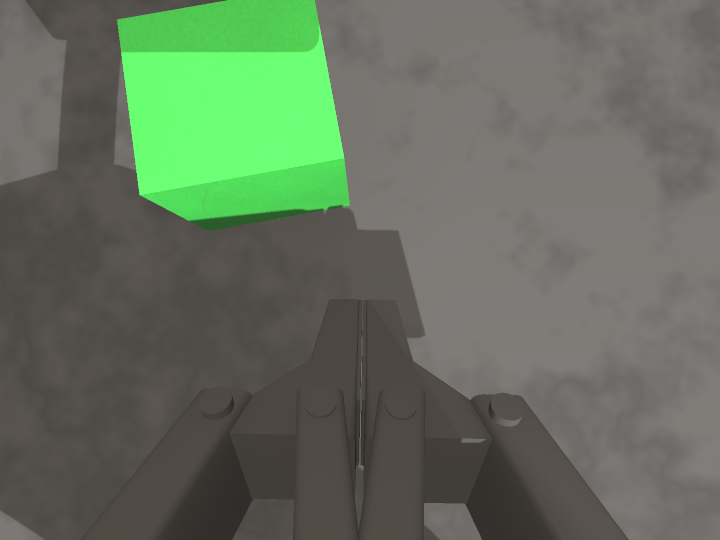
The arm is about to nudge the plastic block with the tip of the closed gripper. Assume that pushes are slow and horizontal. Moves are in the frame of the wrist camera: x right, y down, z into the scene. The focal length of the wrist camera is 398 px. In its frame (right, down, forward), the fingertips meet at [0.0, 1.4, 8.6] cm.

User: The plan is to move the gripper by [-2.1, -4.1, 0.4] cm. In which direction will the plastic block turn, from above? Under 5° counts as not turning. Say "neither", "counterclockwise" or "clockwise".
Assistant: neither

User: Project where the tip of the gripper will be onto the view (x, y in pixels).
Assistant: [268, 152]

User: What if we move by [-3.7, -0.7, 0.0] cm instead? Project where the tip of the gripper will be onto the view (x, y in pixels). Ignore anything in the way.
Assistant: [188, 301]
